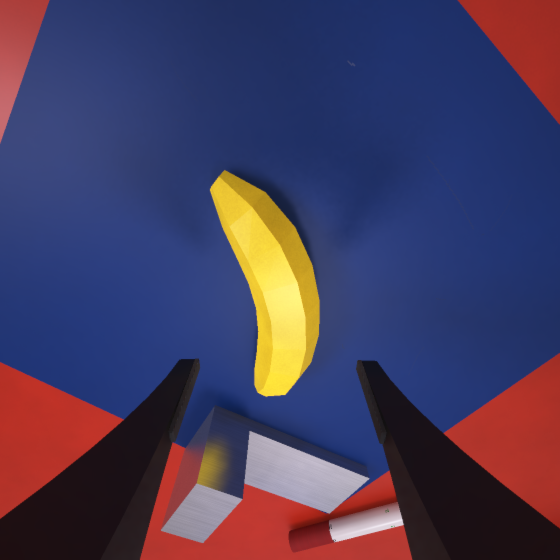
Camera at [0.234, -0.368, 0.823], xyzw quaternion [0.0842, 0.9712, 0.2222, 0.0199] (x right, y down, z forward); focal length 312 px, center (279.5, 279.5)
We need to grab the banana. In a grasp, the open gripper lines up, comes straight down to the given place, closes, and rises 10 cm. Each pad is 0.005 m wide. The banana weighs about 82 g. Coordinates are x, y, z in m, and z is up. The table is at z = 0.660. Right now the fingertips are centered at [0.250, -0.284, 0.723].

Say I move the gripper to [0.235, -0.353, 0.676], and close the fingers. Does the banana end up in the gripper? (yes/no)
no

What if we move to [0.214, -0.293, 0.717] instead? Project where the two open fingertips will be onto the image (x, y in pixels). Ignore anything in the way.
[283, 322] and [441, 324]

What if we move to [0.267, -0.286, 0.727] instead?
[153, 369] and [313, 370]

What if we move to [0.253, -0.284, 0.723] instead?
[193, 363] and [349, 365]

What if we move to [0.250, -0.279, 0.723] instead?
[202, 370] and [357, 372]

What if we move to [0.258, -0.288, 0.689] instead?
[197, 312] and [324, 313]

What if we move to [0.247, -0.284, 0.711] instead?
[212, 343] and [356, 344]

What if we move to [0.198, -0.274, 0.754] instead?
[340, 429] and [539, 431]

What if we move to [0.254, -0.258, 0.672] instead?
[225, 338] and [333, 339]
